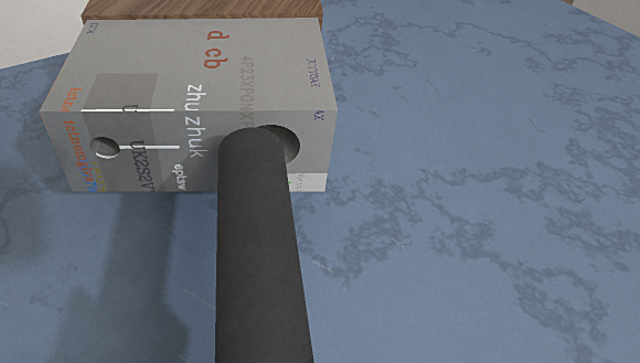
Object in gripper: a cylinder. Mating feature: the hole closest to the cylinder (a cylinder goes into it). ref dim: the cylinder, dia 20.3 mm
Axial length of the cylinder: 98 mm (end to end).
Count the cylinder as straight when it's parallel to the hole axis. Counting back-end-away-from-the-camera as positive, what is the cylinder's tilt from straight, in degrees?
-2 degrees

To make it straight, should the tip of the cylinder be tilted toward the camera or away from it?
The tip should be tilted 2° toward the camera.

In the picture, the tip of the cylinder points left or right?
left

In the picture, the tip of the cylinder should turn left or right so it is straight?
right

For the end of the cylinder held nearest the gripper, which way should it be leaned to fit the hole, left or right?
left

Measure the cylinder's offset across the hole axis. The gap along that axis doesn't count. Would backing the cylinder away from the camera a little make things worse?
No

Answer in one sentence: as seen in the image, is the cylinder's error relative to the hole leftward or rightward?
Its error is leftward.
